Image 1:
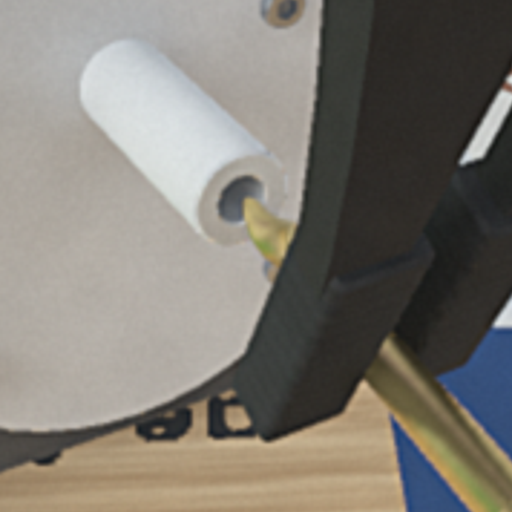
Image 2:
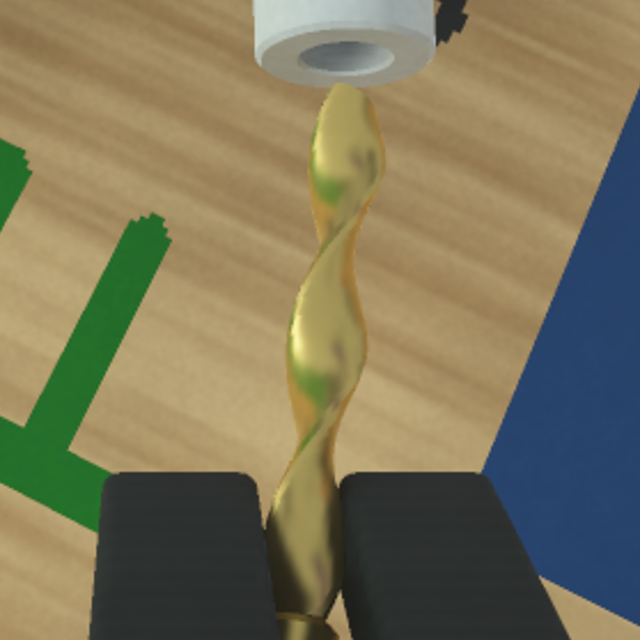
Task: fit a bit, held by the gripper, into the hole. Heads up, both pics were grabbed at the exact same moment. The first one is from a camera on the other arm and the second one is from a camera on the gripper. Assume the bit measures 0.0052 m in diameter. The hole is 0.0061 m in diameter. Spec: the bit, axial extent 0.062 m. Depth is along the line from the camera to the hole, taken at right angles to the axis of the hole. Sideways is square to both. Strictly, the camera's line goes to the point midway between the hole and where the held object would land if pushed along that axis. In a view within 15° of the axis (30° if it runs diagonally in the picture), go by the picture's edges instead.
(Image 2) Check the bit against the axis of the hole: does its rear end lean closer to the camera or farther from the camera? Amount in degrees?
Closer, 9°
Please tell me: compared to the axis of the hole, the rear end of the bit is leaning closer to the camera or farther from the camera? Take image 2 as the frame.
Closer
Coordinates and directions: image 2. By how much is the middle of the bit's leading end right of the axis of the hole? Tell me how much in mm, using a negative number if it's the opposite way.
0
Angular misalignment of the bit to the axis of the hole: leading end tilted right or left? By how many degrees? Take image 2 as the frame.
Right, 8°
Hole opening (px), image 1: (242, 200)
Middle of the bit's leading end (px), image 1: (257, 213)
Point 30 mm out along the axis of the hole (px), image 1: (385, 340)
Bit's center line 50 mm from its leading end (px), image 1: (455, 444)
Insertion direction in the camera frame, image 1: [-0.52, -0.50, 0.70]
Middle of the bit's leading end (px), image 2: (353, 100)
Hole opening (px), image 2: (345, 59)
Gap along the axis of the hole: 3 mm
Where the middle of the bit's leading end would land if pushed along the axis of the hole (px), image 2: (351, 61)
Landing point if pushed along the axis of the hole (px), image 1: (246, 202)
